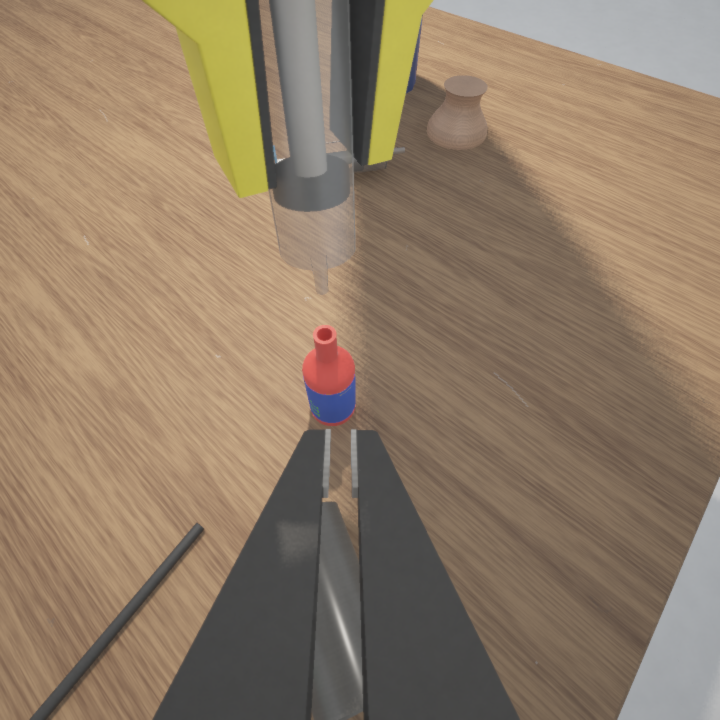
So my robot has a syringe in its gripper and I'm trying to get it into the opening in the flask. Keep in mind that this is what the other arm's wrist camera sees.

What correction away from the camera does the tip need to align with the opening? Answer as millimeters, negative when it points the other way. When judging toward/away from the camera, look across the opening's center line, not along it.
+1.8
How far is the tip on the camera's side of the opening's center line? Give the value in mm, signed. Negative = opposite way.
+1.8
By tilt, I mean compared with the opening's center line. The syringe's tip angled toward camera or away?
toward
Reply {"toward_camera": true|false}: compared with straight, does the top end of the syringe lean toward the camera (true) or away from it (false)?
{"toward_camera": false}
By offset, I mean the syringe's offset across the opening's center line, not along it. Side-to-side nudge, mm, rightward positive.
-0.8 mm
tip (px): (322, 290)
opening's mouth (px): (324, 334)
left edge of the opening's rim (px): (316, 335)
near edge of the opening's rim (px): (325, 340)
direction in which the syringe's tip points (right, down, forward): [0.02, 0.68, 0.73]
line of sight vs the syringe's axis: 52 degrees
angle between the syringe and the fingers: 12 degrees
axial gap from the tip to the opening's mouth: 26.0 mm
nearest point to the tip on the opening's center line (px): (319, 286)
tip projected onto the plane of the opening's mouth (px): (327, 338)
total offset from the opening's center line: 2.0 mm
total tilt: 10 degrees
